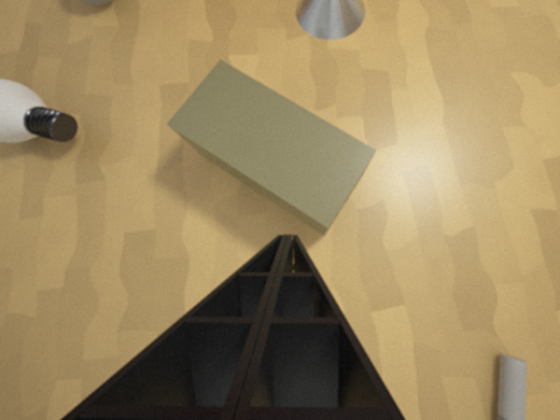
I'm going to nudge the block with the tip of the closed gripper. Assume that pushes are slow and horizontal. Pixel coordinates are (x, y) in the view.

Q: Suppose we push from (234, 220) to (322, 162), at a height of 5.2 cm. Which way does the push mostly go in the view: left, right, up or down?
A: right

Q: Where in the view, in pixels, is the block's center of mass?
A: (276, 154)

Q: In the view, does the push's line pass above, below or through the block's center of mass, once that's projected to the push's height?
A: Below it

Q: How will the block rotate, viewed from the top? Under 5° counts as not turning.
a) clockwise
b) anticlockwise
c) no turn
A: b
